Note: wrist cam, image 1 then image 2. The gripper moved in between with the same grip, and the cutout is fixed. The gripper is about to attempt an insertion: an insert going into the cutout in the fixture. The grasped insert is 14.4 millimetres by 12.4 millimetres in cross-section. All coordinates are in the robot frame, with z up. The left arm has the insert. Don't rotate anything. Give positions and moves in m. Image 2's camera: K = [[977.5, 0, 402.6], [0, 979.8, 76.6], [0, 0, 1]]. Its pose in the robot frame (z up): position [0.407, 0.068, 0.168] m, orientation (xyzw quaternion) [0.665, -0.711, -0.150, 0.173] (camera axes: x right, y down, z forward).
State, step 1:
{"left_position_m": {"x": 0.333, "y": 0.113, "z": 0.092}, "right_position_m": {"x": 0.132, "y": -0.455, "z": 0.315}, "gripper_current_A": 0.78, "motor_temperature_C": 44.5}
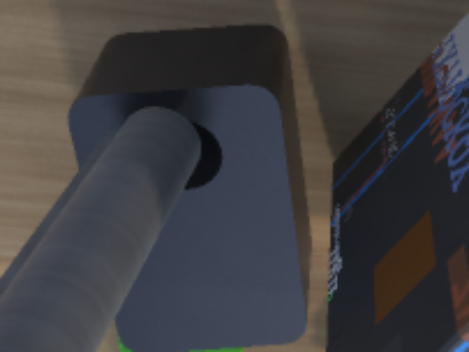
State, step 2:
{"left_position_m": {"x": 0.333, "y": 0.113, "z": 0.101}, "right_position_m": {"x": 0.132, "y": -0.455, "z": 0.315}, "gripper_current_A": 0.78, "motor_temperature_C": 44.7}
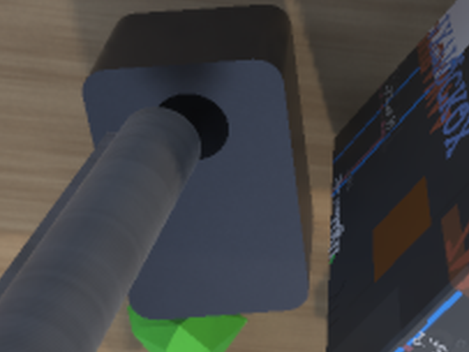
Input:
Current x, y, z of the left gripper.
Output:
{"x": 0.333, "y": 0.113, "z": 0.101}
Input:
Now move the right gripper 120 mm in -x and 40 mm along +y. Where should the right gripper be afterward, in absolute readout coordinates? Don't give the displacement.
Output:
{"x": 0.012, "y": -0.415, "z": 0.315}
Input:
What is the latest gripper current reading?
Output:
0.78 A
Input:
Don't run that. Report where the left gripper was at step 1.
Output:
{"x": 0.333, "y": 0.113, "z": 0.092}
